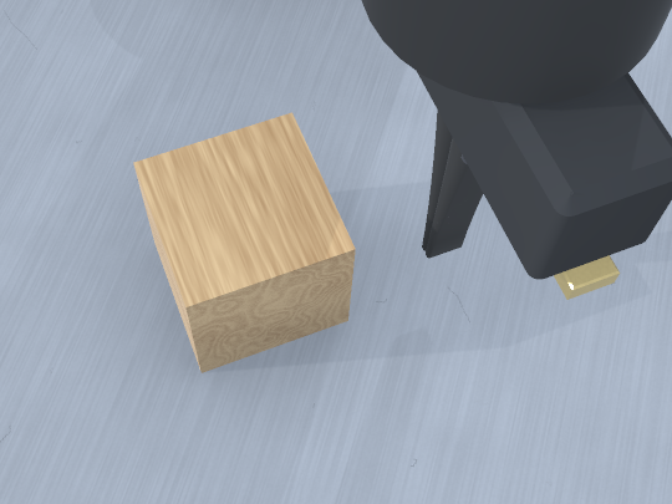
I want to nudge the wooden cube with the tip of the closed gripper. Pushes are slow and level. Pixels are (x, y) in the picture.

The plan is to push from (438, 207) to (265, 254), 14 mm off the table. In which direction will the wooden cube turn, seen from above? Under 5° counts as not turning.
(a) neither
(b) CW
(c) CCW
a
